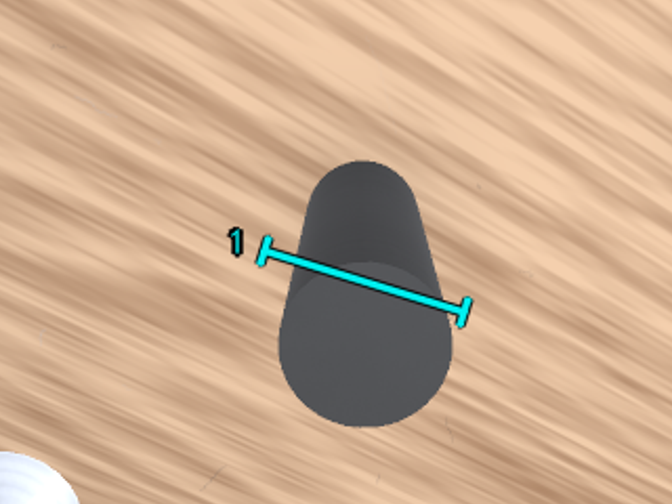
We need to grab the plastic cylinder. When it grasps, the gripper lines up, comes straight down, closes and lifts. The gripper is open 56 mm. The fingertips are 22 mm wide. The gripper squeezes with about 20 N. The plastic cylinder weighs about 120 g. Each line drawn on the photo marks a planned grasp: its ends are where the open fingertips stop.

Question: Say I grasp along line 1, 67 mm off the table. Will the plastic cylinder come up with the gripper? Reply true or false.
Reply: true
